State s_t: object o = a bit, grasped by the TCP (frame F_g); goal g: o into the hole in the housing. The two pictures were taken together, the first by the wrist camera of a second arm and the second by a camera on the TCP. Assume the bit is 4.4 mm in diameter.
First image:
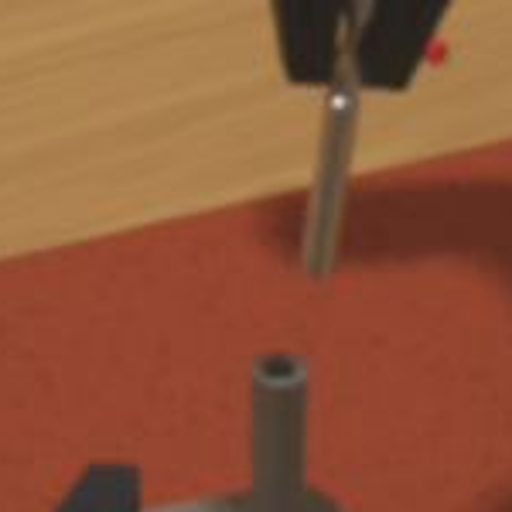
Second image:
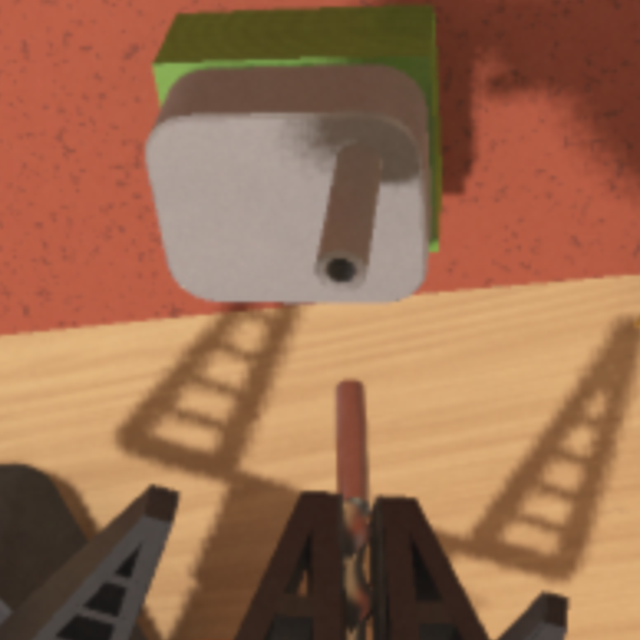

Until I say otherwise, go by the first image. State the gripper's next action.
Swing the bit's rear end 6° left and 6° closer to the camera, pivoting on its leading end. Shift the bit 4.7 mm left and 4.5 mm farther from the camera. Then slide it straight in.
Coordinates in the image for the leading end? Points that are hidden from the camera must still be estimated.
(317, 271)
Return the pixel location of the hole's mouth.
(279, 368)
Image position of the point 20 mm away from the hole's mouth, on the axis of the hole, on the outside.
(281, 245)
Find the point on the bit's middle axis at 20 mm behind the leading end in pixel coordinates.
(338, 125)
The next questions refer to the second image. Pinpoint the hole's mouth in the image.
(340, 271)
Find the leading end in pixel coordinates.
(349, 389)
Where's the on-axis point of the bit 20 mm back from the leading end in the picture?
(353, 489)
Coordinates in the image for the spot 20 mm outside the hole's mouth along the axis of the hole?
(325, 362)
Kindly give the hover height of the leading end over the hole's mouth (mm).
19.1
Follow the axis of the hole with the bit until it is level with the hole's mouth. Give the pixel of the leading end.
(362, 302)
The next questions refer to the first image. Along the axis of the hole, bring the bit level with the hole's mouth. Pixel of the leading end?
(313, 389)
